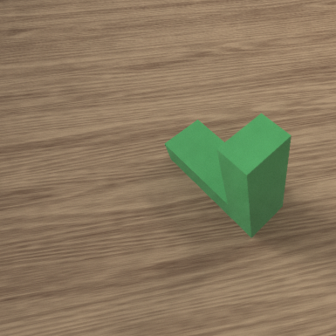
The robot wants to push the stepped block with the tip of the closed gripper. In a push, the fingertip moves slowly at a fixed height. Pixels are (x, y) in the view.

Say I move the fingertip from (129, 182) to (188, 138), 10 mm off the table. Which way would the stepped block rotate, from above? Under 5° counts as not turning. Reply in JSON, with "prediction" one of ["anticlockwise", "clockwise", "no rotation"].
{"prediction": "clockwise"}
